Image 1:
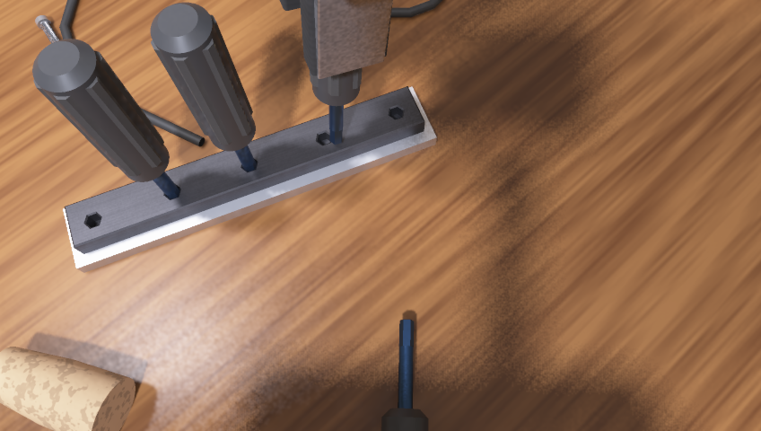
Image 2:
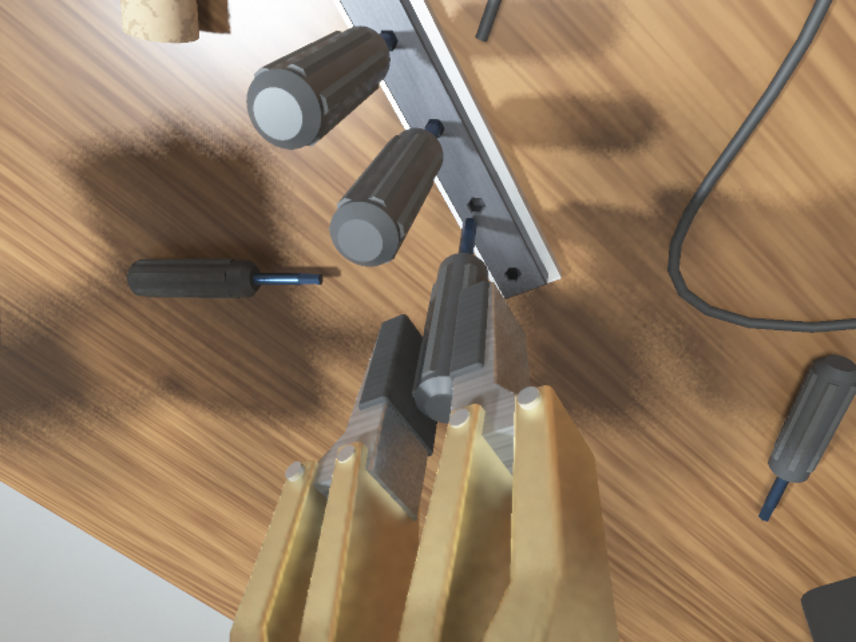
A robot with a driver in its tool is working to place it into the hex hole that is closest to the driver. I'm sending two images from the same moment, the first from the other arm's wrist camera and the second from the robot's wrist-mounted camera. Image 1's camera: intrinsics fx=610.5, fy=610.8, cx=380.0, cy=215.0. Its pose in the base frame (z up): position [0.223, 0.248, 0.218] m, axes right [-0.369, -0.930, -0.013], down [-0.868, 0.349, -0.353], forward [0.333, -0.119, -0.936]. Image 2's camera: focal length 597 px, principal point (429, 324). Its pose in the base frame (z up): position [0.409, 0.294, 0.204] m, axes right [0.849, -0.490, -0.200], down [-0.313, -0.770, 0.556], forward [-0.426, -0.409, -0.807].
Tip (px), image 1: (336, 139)
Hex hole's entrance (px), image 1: (324, 138)
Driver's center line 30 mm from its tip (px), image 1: (336, 94)
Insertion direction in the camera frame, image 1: [0.01, 0.35, 0.94]
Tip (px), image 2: (469, 223)
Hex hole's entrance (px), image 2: (476, 205)
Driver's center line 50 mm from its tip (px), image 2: (459, 301)
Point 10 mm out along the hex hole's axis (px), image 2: (472, 216)
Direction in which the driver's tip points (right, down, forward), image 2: [0.11, -0.62, 0.78]
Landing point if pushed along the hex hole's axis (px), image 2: (471, 219)
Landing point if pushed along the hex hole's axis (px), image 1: (336, 143)
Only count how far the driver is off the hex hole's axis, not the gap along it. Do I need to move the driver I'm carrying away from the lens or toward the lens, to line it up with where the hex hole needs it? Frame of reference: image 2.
I need to move it toward the lens.
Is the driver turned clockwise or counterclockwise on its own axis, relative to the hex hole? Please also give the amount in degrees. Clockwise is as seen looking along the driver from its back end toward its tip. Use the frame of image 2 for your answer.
0 deg
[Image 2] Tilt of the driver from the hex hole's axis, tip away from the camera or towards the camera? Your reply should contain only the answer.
Towards
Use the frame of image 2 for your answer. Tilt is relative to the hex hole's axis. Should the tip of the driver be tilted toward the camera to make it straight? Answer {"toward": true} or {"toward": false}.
{"toward": false}
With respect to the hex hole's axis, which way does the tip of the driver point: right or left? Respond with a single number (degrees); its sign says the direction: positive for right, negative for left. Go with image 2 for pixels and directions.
-6
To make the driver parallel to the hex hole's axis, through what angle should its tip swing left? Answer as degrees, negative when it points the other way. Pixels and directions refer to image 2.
-6
